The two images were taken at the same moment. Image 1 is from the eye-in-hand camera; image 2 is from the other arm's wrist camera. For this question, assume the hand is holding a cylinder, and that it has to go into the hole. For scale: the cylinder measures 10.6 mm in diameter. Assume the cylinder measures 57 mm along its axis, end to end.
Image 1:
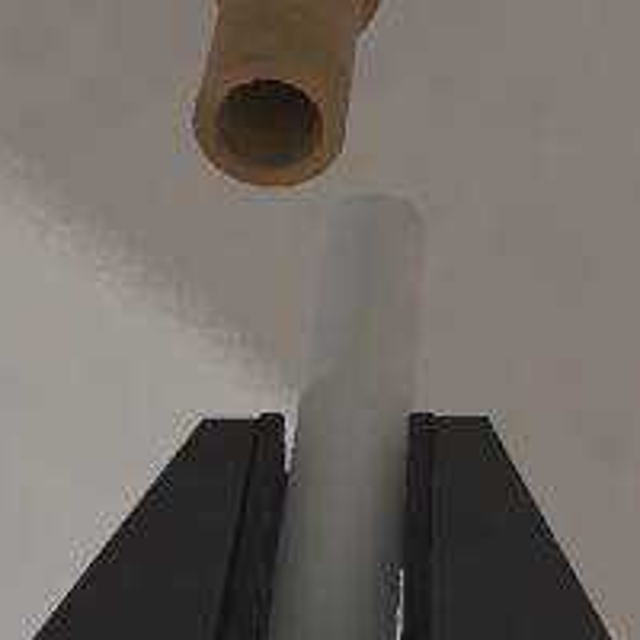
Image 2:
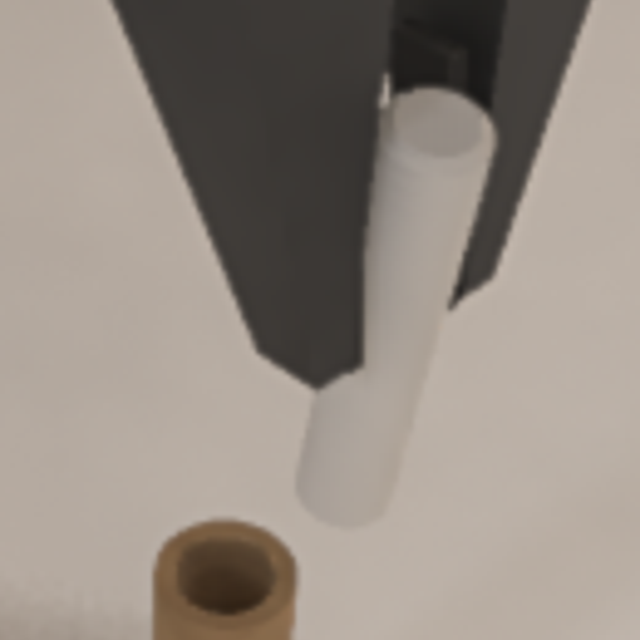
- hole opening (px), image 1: [269, 126]
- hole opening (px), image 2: [225, 573]
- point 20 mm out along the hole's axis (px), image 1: [246, 247]
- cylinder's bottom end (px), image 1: [378, 222]
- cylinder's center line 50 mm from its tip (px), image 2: [424, 177]
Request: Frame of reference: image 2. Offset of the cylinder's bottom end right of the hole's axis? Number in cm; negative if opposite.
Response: 1.18
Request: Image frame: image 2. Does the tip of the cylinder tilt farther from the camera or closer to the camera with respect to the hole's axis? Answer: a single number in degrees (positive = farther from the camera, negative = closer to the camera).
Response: 7
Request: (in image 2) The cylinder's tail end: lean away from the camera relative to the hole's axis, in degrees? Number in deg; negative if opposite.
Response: -7
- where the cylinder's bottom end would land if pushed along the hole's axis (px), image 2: [336, 548]
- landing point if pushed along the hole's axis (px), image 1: [383, 170]
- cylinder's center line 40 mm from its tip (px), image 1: [338, 566]
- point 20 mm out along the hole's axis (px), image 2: [231, 446]
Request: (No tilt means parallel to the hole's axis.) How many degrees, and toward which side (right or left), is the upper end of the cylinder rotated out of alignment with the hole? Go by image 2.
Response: 5° to the right
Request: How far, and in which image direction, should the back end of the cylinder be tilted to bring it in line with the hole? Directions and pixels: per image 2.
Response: 5° to the left
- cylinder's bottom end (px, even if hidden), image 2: [342, 494]
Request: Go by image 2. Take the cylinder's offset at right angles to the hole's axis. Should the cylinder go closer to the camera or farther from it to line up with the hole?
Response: Closer
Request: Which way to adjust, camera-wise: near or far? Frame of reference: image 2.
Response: Near.
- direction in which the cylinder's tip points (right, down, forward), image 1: [0.04, -0.67, 0.74]
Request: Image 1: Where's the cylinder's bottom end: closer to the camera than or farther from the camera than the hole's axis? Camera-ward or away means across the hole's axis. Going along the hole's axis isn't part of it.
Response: farther
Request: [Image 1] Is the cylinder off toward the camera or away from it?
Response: away
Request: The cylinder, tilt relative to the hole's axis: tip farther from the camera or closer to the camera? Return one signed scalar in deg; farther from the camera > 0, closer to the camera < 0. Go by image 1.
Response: -9
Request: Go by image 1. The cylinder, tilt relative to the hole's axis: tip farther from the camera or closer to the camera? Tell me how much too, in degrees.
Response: closer, 9°
